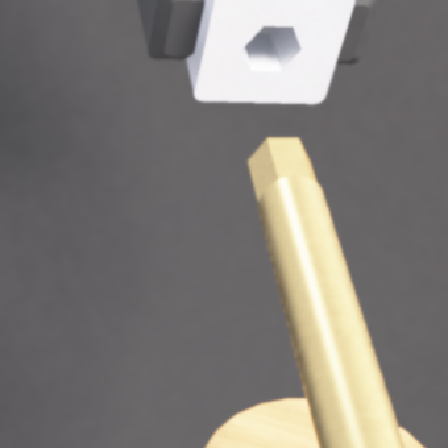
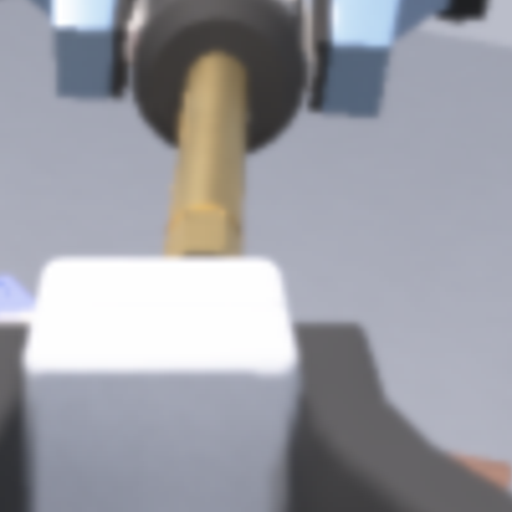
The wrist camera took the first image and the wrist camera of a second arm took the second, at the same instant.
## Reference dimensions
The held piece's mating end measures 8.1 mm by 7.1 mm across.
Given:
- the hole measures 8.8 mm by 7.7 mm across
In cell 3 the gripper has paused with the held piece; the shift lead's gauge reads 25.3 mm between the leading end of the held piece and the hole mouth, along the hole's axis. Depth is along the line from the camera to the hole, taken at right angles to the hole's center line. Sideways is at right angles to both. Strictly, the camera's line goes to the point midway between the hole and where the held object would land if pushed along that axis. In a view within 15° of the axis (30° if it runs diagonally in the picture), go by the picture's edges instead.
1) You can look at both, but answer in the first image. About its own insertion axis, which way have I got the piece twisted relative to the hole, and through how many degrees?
Counterclockwise, through 3.3 degrees.
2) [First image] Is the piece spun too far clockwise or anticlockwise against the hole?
anticlockwise
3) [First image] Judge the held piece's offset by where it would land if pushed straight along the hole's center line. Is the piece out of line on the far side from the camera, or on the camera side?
On the camera side, 1.7 mm.
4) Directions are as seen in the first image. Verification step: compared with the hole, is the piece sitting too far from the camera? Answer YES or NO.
NO
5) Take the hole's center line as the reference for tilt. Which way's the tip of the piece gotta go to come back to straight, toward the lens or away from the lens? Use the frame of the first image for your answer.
Toward
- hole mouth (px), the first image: (272, 48)
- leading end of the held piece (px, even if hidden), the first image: (278, 159)
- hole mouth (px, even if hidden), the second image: (160, 365)
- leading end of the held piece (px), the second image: (200, 279)
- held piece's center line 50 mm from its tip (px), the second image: (214, 120)
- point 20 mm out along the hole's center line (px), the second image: (161, 294)
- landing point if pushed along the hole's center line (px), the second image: (206, 367)
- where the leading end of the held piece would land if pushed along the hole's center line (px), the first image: (245, 48)
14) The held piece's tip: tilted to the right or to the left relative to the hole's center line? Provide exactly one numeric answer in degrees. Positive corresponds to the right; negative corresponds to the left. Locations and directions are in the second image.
-3.2
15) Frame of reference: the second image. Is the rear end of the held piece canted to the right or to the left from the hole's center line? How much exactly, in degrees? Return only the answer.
right, 3.2°
